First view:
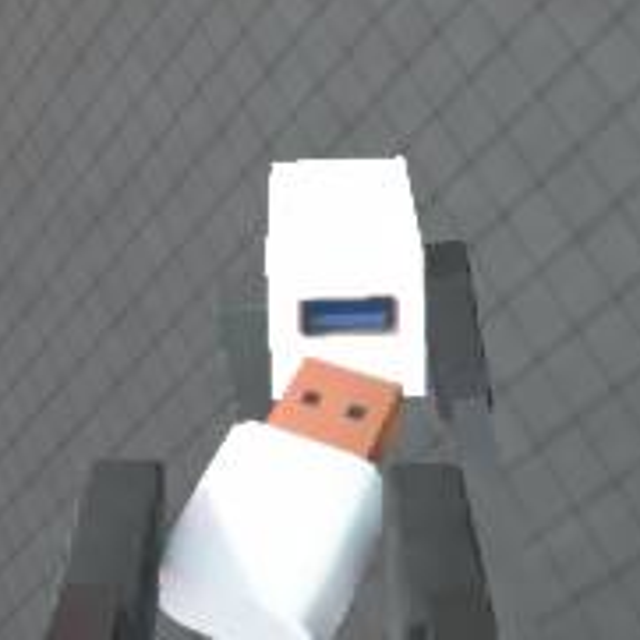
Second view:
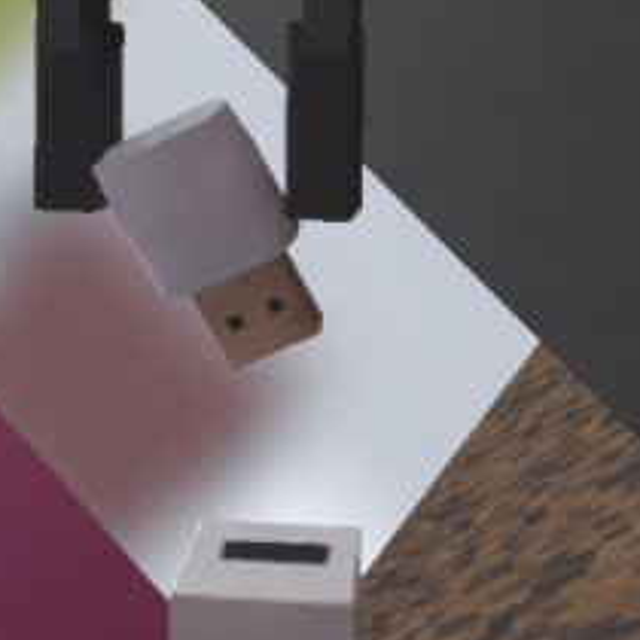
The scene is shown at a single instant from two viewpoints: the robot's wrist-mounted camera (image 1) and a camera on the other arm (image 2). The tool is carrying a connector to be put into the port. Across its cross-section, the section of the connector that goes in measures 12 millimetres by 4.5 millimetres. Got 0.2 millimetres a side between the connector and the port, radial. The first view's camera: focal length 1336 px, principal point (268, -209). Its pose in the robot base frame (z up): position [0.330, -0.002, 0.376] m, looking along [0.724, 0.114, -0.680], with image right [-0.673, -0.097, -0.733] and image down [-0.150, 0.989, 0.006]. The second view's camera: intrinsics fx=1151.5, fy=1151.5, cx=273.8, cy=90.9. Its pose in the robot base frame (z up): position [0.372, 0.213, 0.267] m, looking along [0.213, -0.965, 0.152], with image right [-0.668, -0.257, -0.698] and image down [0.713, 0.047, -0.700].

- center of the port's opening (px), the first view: (348, 316)
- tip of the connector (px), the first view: (355, 382)
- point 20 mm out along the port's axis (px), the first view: (354, 402)
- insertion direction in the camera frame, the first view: [0.02, -0.11, 0.99]
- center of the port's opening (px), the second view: (274, 552)
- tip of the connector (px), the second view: (279, 342)
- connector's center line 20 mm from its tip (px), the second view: (200, 206)
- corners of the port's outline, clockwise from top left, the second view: (225, 540), (328, 545), (325, 564), (219, 559)
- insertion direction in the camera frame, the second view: [0.00, 1.00, 0.05]
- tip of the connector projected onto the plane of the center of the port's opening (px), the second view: (279, 535)
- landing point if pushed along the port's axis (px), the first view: (347, 281)
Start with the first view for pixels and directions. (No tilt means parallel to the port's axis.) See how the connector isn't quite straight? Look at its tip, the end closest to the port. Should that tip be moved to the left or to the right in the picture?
Left
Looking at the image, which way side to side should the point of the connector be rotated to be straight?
Left
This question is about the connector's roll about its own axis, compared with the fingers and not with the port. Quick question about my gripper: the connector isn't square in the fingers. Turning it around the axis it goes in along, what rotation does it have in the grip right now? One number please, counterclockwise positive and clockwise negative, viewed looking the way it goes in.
5.7°
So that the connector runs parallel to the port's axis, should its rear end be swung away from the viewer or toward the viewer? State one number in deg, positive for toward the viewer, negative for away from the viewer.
16.3
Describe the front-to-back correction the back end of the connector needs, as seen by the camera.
Leaning toward the camera
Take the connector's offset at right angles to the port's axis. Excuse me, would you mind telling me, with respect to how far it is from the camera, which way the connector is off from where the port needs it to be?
Too near the camera
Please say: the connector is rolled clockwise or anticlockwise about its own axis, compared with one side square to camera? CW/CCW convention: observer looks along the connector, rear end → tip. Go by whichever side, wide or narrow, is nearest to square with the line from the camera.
anticlockwise
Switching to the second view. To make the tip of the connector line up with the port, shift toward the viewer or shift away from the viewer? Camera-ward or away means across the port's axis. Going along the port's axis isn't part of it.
toward
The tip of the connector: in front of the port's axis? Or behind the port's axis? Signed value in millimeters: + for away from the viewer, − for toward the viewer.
5
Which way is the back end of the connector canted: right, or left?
It's canted left.
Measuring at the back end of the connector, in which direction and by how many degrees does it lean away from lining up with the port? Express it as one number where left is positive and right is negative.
+27.2°
